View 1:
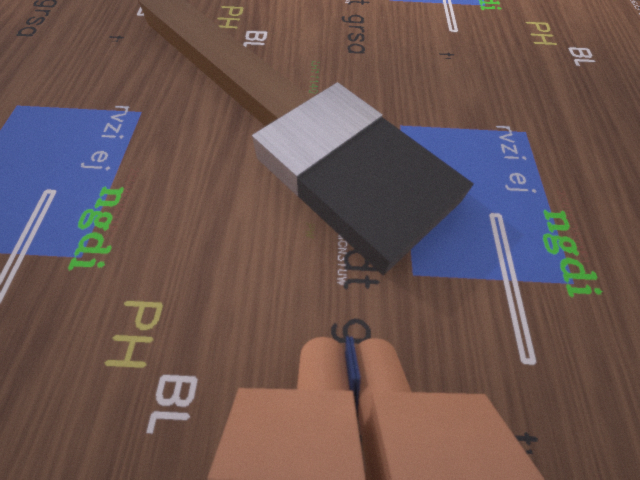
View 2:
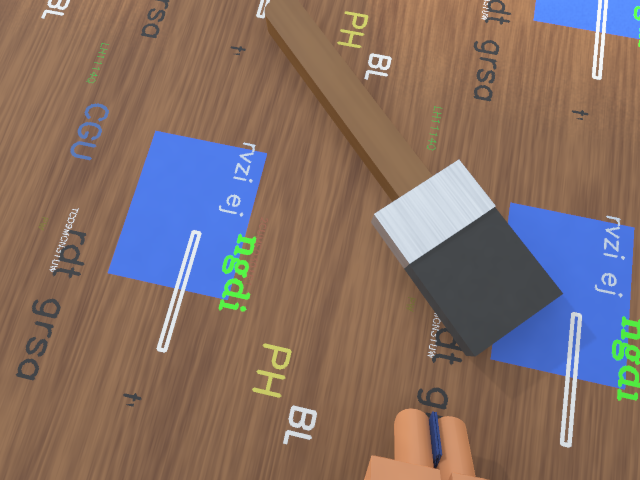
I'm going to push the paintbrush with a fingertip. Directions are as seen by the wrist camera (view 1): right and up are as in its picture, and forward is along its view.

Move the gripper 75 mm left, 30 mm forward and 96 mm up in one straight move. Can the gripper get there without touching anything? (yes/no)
yes
